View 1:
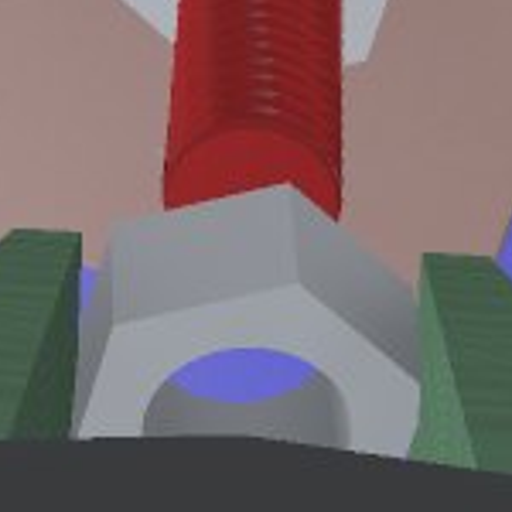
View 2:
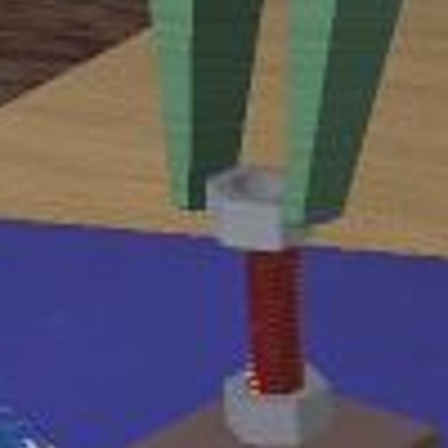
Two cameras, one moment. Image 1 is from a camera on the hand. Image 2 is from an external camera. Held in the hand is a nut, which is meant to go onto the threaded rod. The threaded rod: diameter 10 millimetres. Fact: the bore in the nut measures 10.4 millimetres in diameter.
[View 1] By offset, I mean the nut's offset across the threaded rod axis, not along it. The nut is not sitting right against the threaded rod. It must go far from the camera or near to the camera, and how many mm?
Near to the camera, by 3.9 mm.
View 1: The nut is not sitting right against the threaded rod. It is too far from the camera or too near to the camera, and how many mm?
Too far from the camera, by 3.9 mm.
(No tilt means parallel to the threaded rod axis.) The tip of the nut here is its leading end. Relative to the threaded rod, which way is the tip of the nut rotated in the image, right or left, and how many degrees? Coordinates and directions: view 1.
Left, 4.2 degrees
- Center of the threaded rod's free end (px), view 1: (251, 201)
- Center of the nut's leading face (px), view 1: (239, 322)
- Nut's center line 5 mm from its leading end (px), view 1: (243, 385)
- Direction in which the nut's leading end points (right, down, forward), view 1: [-0.01, -0.39, 0.92]
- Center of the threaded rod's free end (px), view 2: (272, 252)
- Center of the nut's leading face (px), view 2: (259, 231)
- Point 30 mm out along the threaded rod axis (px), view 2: (266, 84)
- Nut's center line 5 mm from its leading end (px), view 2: (260, 203)
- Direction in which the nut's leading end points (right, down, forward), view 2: [-0.03, 0.91, 0.41]
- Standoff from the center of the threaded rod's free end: 5.3 mm
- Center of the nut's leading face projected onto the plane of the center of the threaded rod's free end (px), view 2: (260, 260)
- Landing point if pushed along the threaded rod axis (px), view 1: (242, 260)
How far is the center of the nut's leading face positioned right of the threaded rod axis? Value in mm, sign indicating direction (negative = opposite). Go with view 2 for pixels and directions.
-2.1
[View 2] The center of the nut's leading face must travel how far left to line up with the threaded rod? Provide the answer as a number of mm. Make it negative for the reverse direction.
-2.1
